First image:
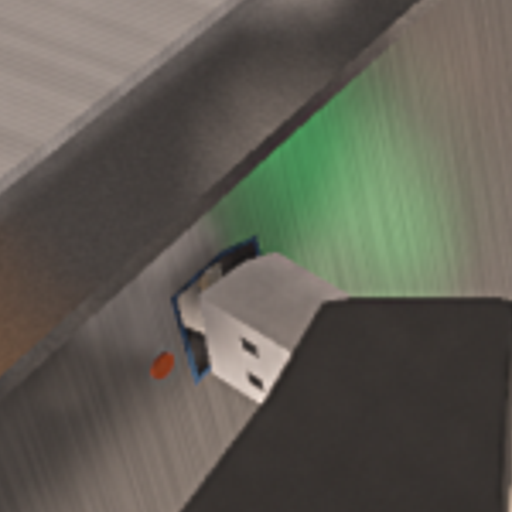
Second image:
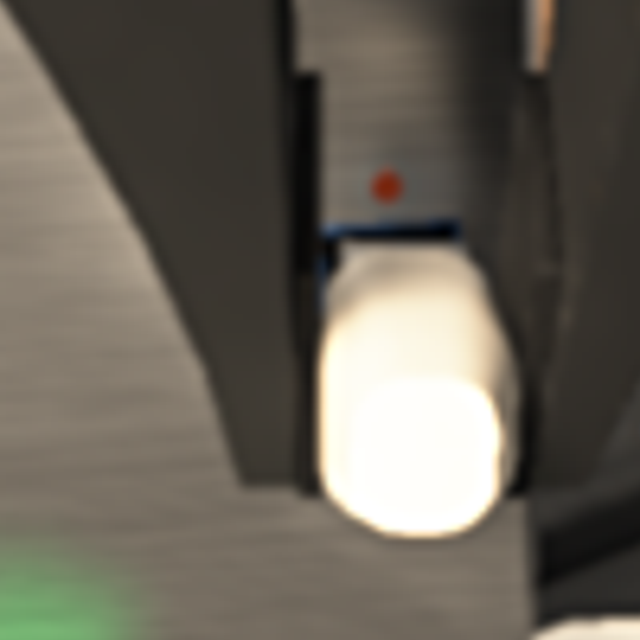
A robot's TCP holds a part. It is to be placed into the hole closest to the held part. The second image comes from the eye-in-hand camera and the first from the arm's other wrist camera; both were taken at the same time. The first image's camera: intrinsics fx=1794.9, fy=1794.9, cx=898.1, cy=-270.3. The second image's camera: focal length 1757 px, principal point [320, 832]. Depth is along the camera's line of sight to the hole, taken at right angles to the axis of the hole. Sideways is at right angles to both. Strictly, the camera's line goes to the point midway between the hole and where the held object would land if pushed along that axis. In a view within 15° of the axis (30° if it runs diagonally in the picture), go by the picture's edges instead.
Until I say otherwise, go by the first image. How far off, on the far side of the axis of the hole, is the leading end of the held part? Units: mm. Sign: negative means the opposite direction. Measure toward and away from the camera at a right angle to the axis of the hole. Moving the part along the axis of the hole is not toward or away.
-0.5
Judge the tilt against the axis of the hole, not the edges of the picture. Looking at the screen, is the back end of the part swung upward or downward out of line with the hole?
downward
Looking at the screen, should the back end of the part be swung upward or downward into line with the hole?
upward
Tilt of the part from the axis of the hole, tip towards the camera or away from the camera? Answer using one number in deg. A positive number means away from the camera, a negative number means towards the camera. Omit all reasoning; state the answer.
4
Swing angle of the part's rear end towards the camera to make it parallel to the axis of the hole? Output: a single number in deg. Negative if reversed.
-4
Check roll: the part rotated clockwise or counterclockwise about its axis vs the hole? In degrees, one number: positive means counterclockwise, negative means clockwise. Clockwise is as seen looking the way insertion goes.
-4
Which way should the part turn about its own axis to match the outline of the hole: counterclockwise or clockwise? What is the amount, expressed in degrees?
counterclockwise, 4 deg
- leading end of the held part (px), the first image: [241, 304]
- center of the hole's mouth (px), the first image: [224, 302]
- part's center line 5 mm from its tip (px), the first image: [284, 331]
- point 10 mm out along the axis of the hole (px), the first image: [323, 344]
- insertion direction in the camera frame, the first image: [-0.91, -0.20, 0.37]
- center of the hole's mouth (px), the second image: [390, 288]
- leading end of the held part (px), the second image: [401, 297]
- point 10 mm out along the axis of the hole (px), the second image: [395, 341]
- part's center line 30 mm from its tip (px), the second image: [418, 419]
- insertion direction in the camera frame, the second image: [0.00, -0.59, 0.81]
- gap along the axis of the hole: 1.9 mm
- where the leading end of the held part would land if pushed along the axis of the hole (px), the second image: [400, 287]
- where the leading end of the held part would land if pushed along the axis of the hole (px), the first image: [222, 297]
